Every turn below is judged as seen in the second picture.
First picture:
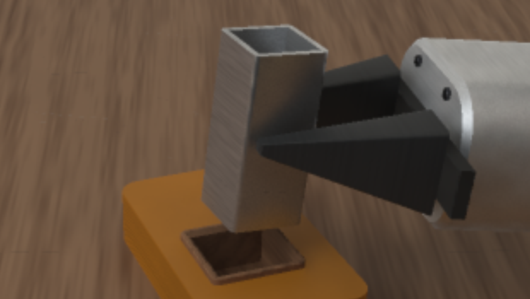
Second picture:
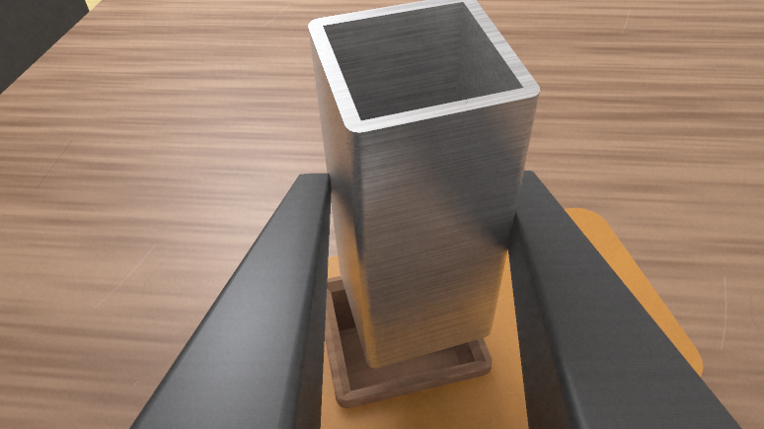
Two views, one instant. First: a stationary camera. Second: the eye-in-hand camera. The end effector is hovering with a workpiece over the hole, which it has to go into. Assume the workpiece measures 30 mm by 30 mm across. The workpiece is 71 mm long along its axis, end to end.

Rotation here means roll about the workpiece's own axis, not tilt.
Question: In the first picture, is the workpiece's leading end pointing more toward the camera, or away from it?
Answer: away
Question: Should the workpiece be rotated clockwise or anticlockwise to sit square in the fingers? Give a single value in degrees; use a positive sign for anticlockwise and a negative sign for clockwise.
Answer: -16
